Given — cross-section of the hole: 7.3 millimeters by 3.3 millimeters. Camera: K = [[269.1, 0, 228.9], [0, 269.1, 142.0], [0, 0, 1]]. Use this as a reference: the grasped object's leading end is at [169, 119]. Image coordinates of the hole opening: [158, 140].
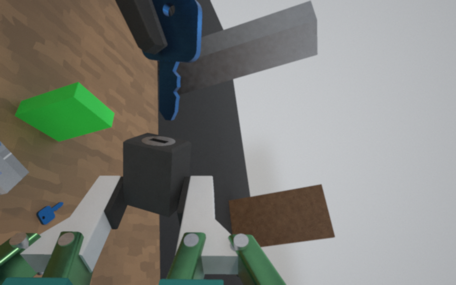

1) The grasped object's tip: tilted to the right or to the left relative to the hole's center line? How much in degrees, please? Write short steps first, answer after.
Tip at [169, 119]
30 mm back along its center line: [171, 25]
If it were straight, that would be at [174, 25]
The difference has a component of 2.8 px to the left
At about 3.28 px/mm, that's 2.8 / 3.28 = 0.9 mm
Its tail end leans asin(0.9 / 30) = 2° that way, so its tip points to the right
Answer: right, 2 deg
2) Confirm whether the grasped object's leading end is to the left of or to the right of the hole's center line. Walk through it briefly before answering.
Tip at [169, 119], hole at [158, 140]
Gap along the axis ≈ 10.8 mm
Pushed straight in, it lands at [168, 149]
Its miss has a component of 9.9 px to the right
Scale that way ≈ 2.78 px/mm
Offset = 9.9 / 2.78 = 3.6 mm
Answer: right
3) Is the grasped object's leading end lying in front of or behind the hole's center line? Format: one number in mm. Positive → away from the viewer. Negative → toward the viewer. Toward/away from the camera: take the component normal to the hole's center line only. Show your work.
Tip at [169, 119], hole at [158, 140]
Gap along the axis ≈ 10.8 mm
Pushed straight in, it lands at [168, 149]
Its miss has a component of 8.4 px toward the viewer
Scale that way ≈ 0.82 px/mm
Offset = 8.4 / 0.82 = 10.2 mm
Answer: -10.2
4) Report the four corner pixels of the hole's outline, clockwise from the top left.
[148, 140], [153, 138], [169, 141], [164, 143]
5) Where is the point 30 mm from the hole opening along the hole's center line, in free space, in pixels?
[161, 60]
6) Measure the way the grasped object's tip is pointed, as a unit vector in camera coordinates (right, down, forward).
[-0.07, 0.97, 0.24]
